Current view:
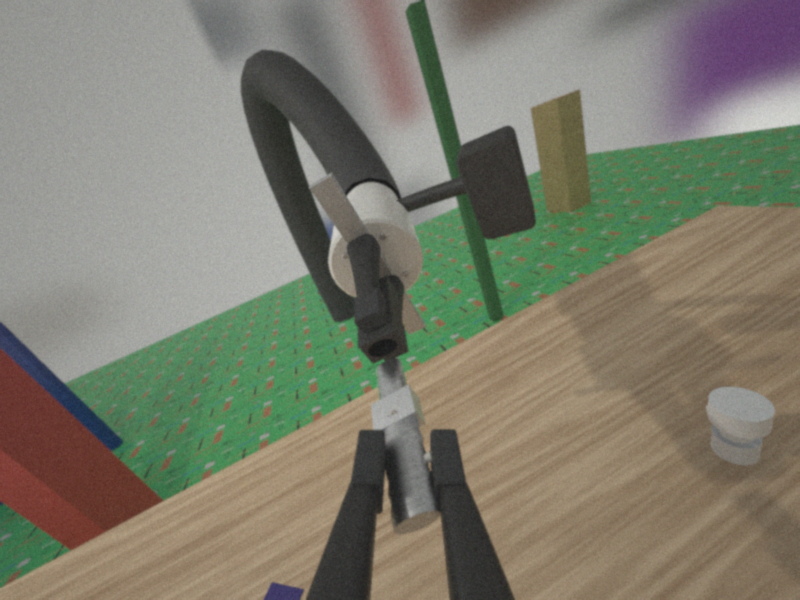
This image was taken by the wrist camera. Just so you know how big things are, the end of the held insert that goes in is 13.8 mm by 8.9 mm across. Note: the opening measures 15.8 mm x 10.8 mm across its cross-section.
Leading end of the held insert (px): (388,366)
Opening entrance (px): (382,348)
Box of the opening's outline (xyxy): [367, 338, 397, 357]
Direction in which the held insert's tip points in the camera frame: [-0.15, -0.47, 0.87]
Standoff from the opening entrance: 7.7 mm
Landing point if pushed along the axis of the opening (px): (387,355)
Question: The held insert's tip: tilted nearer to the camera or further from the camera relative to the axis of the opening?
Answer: Further
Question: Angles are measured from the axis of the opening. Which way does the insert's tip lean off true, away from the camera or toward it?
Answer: Away
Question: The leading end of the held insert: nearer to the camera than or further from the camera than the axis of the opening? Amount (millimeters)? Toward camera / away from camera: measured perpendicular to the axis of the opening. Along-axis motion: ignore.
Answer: Further, 5.3 mm
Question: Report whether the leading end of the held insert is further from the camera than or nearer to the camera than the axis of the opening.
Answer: Further
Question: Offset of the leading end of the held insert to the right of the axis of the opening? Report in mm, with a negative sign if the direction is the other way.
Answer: 2.2
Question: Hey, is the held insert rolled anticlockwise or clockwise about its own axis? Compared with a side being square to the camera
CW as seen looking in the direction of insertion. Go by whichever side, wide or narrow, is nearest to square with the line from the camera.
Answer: Anticlockwise
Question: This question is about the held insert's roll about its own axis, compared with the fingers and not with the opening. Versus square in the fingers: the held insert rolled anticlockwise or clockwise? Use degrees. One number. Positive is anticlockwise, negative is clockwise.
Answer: 29
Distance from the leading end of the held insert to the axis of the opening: 5.8 mm
